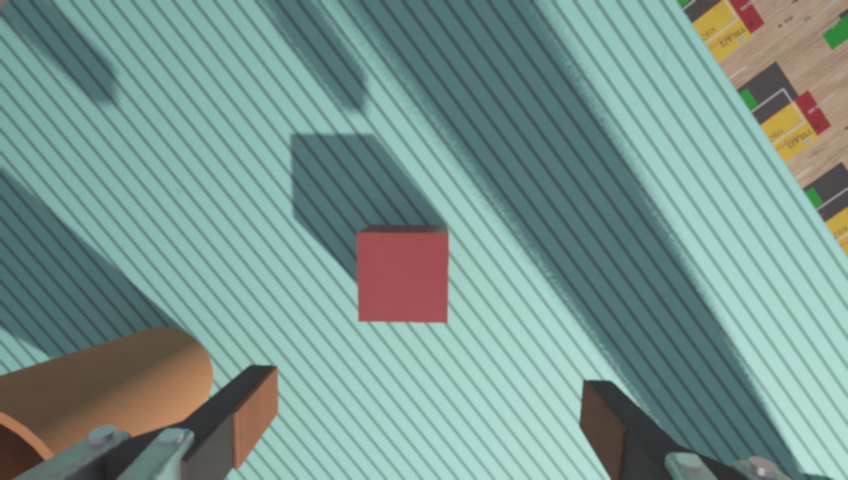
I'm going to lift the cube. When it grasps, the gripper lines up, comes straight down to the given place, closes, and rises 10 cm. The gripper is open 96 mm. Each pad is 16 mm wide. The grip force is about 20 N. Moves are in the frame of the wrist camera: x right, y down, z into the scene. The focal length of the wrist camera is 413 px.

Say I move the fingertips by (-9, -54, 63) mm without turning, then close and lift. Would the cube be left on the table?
No.

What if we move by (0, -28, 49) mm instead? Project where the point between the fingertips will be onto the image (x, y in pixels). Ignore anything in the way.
(427, 288)

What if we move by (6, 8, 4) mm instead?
(445, 415)

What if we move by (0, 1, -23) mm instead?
(429, 433)

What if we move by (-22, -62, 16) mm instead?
(365, 206)

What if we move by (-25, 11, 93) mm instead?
(380, 351)

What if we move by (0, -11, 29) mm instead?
(427, 339)

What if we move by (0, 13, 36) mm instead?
(427, 395)

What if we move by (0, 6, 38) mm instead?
(427, 377)
